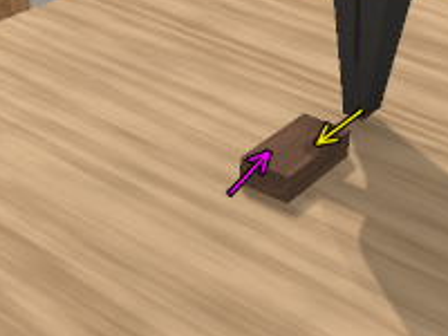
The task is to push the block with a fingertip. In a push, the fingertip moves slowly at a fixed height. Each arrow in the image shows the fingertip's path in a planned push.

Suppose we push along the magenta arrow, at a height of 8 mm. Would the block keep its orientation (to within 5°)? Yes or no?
No
